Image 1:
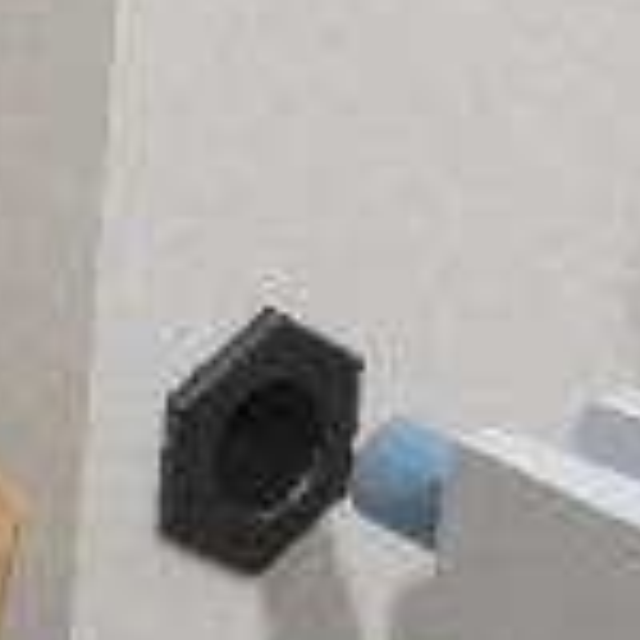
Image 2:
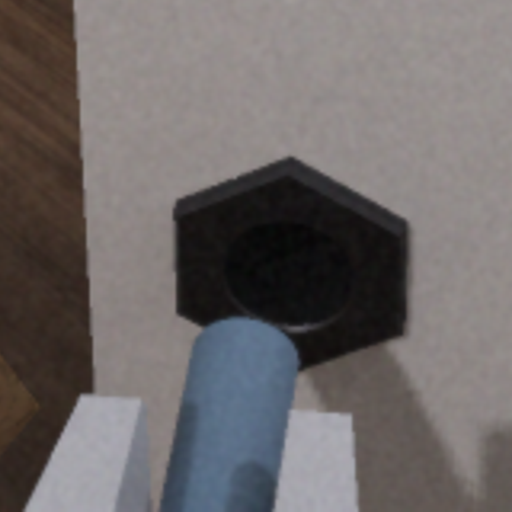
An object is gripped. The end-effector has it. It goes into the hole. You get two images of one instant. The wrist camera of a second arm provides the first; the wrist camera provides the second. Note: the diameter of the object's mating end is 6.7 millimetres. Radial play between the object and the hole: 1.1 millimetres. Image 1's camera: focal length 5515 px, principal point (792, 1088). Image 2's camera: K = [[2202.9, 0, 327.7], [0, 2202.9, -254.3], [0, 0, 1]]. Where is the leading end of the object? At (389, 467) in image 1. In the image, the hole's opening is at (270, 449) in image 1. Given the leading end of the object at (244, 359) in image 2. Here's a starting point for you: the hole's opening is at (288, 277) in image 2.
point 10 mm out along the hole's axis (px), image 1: (380, 504)
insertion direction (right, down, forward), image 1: [-0.72, -0.40, 0.56]
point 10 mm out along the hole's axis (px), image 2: (265, 382)
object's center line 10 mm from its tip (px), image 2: (222, 484)
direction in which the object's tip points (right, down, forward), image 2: [0.09, -0.48, 0.87]
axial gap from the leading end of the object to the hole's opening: 11.5 mm
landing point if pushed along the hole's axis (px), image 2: (272, 238)
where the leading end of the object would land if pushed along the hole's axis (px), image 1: (262, 404)

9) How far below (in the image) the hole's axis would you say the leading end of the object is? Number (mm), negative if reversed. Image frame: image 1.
-2.2

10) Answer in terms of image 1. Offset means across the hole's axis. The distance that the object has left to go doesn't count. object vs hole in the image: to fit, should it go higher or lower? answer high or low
low

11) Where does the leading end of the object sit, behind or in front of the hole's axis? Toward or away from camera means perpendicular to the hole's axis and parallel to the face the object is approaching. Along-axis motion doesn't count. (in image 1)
in front

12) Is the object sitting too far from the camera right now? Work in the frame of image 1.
No

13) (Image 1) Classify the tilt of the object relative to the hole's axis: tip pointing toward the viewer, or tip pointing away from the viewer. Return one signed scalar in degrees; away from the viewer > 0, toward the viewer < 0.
-3

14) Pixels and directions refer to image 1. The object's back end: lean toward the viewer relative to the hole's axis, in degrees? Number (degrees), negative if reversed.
-3

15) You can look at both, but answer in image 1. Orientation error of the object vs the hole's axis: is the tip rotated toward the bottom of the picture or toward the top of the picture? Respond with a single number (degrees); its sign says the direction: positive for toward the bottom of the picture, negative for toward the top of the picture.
-1

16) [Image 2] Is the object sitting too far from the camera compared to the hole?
No

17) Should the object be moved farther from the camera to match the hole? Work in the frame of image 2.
Yes
